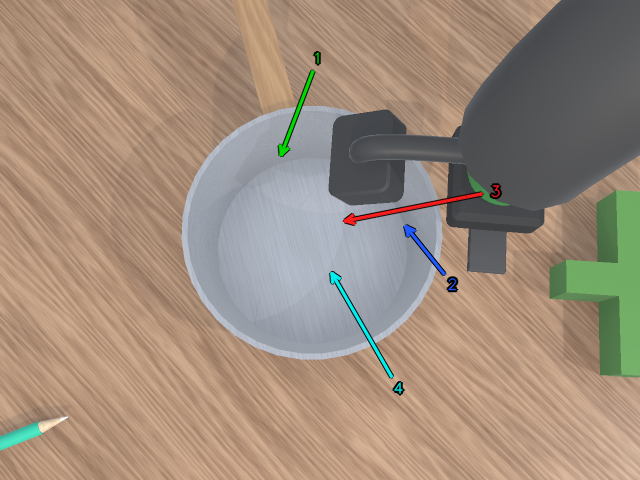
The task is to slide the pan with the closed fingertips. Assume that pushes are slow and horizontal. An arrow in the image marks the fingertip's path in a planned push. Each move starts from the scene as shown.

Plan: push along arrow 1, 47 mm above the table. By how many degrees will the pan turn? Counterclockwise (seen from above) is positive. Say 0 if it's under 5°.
12

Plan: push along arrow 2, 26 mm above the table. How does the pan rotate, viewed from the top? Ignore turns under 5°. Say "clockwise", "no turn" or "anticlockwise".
anticlockwise
